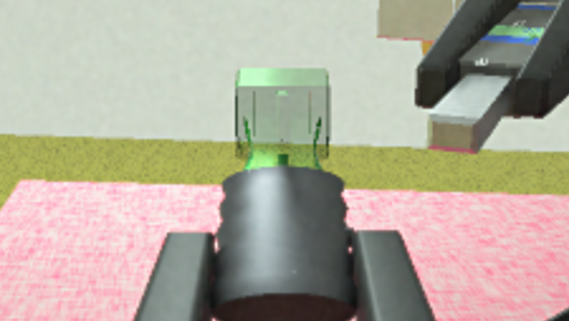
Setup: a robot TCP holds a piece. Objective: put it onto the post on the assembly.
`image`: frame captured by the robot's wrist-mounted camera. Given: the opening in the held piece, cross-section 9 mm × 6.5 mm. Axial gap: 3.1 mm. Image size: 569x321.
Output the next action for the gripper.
Swing the piece's rear end 19 deg left and 7 deg up in the image, pivoting on its leading end. Shift the piece 2.76 cm right and 0.37 cm down in the image. Then guide it straight on.
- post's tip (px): [451, 135]
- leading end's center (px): [282, 104]
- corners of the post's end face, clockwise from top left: [432, 121], [472, 125], [470, 149], [431, 145]
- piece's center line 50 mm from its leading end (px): [283, 242]
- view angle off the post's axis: 17 deg
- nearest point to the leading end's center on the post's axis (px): [447, 139]
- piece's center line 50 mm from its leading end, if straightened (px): [147, 188]
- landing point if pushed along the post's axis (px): [288, 100]
